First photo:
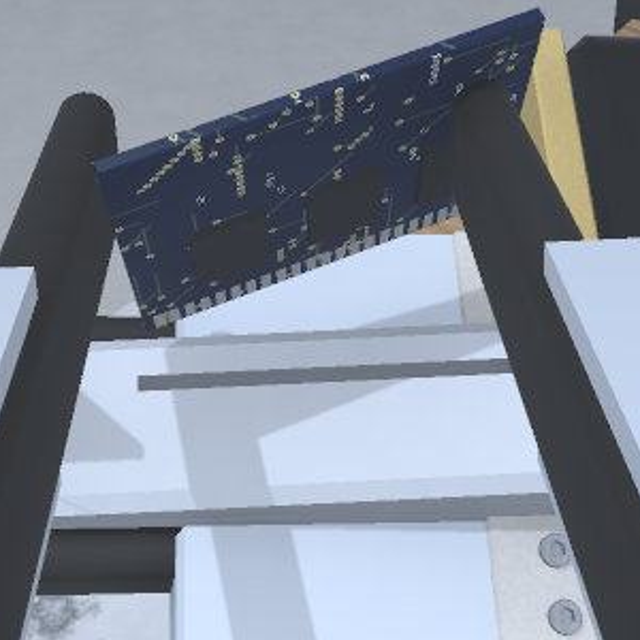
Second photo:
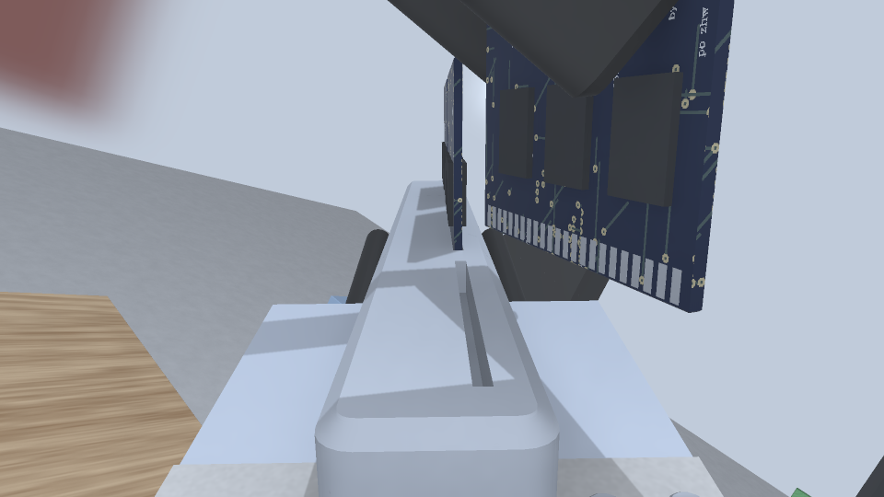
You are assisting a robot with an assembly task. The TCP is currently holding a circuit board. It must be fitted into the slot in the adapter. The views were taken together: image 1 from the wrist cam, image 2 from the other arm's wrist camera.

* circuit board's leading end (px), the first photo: [323, 259]
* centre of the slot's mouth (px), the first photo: [328, 374]
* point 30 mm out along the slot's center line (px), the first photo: [330, 281]
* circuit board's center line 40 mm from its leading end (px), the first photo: [325, 97]
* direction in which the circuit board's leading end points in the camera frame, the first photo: [0.01, 0.50, 0.87]
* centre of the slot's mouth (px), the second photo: [468, 304]
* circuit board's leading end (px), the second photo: [562, 256]
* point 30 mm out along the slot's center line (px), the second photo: [469, 79]
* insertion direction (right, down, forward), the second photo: [0.01, 0.97, 0.23]
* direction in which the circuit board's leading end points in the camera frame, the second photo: [0.01, 0.97, 0.23]
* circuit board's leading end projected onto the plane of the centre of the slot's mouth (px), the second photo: [560, 303]
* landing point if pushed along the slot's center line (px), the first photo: [323, 280]
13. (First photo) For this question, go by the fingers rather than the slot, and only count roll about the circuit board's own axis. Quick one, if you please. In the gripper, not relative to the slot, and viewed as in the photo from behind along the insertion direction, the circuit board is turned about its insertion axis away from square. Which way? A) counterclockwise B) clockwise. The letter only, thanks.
A
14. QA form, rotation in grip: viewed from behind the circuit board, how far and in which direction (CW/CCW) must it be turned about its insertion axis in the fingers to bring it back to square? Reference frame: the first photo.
19° CW
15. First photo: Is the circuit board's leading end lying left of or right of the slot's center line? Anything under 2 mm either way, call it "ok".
ok
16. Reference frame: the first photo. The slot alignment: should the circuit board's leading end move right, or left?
right
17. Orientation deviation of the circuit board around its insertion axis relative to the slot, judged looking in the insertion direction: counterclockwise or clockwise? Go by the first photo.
counterclockwise
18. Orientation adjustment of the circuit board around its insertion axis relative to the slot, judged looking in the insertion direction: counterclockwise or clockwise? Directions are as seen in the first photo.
clockwise
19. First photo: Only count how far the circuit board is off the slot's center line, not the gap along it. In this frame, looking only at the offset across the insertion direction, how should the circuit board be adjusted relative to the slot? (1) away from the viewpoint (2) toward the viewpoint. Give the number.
2
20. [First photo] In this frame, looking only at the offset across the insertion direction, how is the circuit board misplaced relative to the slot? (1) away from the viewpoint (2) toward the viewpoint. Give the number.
1
